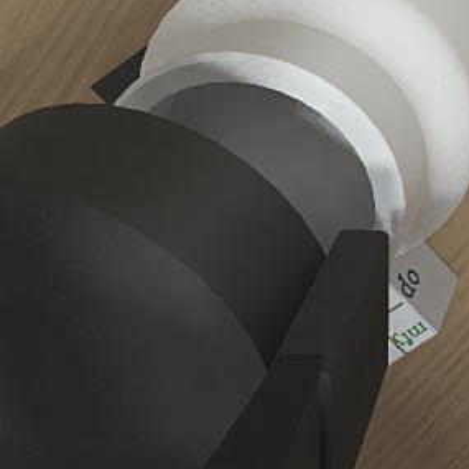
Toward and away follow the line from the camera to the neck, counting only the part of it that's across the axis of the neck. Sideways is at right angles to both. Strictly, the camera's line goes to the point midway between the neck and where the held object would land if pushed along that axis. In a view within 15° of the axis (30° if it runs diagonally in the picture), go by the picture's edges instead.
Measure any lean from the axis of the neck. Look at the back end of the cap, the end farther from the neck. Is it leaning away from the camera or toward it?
Away

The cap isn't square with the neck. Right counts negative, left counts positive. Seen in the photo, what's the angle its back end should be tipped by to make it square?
-2°

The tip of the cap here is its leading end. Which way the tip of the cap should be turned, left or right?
It should be turned to the left.

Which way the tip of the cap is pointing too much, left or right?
It points too much to the right.

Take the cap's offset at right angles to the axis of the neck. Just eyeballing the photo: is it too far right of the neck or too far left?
It's too far left.
